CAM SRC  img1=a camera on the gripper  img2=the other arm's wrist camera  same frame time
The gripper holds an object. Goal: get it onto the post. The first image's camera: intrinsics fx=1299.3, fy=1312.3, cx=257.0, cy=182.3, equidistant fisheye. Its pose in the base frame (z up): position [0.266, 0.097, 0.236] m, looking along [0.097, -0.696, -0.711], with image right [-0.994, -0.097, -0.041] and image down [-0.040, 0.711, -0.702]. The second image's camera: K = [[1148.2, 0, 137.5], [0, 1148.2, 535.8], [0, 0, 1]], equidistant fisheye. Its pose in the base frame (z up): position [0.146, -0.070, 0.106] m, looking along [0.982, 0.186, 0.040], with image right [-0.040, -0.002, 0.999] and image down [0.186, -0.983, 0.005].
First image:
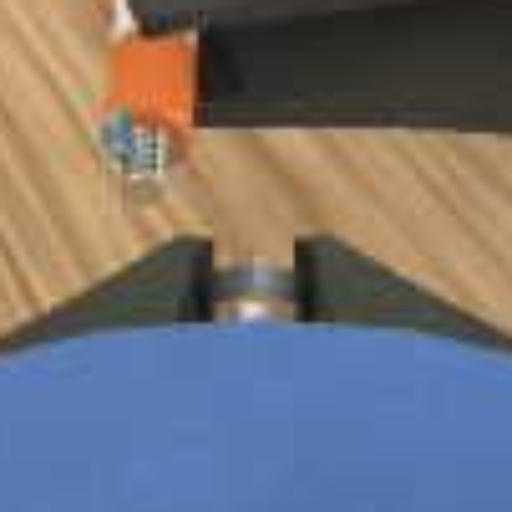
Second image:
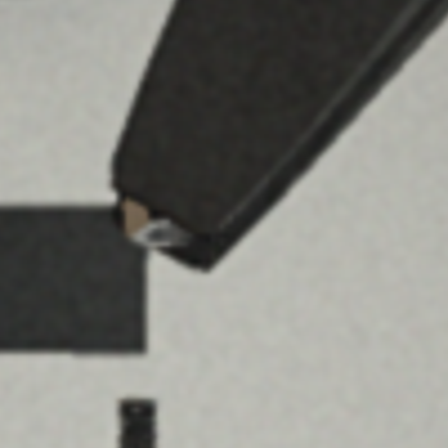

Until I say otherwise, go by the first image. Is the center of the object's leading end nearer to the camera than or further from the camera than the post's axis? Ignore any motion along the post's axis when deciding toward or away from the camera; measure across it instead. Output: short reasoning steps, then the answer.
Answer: The first image: leading end at [255, 281], post at [142, 192]
The second image: leading end at [170, 233], post at [138, 400]
Let g be the gap along the axis, d the offset away from the first image's camera, and s the offset to the right in the first image
s ≈ 14.8 mm
In the first image it looks 9.6 mm out along the axis: 0.72 g + 0.69 d - 0.04 s = 9.6
In the second image it looks 4.2 mm across the axis (right is positive): -1.0 d - 0.06 s = 4.2
Solving: g = 19.0 mm, d = -5.1 mm
Answer: Nearer
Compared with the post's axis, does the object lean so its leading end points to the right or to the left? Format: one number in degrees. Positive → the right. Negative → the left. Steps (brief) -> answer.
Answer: Leading end at [255, 281]
10 mm back along its center line: [255, 352]
If it were straight, that would be at [255, 347]
The difference has a component of 0.6 px to the right
At about 8.52 px/mm, that's 0.6 / 8.52 = 0.1 mm
Its back end leans asin(0.1 / 10) = 1° that way, so its leading end points to the left
Answer: -1
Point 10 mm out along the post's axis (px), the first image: [138, 248]
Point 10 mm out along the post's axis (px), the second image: [138, 331]
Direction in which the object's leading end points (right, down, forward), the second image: [0.11, 0.99, -0.09]
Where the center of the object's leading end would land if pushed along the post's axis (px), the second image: [171, 376]
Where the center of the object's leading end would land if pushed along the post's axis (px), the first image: [254, 170]
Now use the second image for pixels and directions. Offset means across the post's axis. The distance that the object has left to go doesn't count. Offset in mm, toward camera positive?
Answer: 15.1 mm
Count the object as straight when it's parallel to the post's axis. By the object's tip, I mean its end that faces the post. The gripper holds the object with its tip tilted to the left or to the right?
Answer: The tip is tilted to the right.
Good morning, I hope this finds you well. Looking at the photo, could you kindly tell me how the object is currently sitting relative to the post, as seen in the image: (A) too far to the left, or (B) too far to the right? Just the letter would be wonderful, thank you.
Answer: B
